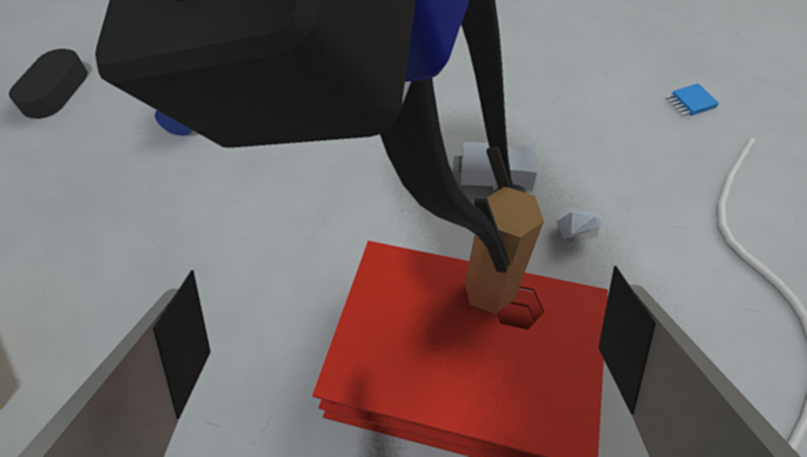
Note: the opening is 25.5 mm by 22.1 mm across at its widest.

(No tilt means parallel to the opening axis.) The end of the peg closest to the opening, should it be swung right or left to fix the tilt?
It should be swung right.
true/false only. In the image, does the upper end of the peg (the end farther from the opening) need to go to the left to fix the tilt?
true
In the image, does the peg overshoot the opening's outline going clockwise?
Yes.
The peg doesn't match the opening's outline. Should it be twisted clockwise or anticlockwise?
anticlockwise
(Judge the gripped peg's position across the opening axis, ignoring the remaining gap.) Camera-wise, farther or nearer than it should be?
Farther
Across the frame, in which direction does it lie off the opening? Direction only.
left
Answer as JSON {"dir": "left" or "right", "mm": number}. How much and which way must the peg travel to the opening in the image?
{"dir": "right", "mm": 14.3}
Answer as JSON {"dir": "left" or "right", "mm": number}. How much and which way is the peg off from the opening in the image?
{"dir": "left", "mm": 14.3}
